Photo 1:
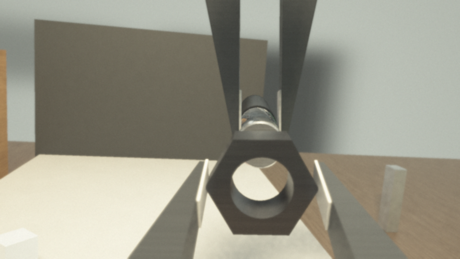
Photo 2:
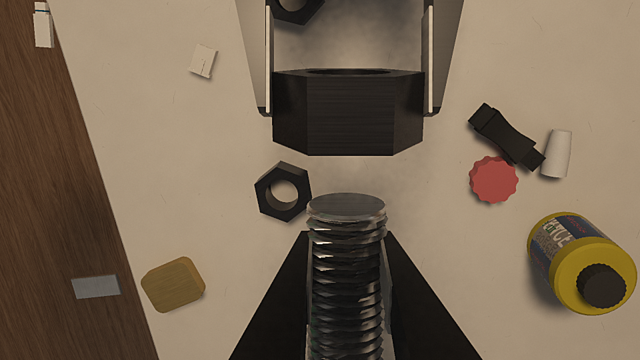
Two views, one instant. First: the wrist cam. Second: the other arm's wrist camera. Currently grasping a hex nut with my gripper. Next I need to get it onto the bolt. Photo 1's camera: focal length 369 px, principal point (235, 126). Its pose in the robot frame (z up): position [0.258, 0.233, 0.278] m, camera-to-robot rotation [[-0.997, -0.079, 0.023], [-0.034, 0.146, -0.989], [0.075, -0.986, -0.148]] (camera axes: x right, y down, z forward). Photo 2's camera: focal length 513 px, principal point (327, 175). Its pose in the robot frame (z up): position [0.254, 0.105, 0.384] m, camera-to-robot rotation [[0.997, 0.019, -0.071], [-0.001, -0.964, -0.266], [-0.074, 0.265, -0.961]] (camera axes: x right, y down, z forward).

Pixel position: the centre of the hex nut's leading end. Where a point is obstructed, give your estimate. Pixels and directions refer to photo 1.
(260, 173)
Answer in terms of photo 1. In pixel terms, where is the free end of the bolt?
(260, 145)
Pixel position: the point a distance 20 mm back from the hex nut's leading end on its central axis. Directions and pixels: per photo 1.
(261, 188)
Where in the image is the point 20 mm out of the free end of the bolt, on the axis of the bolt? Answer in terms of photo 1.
(261, 155)
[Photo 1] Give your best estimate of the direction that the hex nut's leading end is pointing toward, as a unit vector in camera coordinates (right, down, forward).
[0.04, -0.15, 0.99]
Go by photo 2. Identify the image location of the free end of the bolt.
(346, 203)
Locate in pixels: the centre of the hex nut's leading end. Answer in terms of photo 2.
(347, 142)
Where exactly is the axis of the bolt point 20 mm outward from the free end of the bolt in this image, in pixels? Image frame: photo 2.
(347, 134)
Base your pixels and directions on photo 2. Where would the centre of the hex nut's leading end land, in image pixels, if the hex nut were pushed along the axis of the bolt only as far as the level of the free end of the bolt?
(347, 194)
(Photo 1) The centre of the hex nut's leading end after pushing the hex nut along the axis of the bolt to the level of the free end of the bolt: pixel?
(259, 164)
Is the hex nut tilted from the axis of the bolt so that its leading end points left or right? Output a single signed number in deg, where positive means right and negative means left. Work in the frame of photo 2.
0
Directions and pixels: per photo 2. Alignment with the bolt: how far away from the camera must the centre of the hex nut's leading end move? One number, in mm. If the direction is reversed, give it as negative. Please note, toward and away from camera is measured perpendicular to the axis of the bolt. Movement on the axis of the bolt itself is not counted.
-9.3
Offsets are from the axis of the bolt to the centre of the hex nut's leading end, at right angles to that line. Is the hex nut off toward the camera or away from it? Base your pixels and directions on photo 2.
away
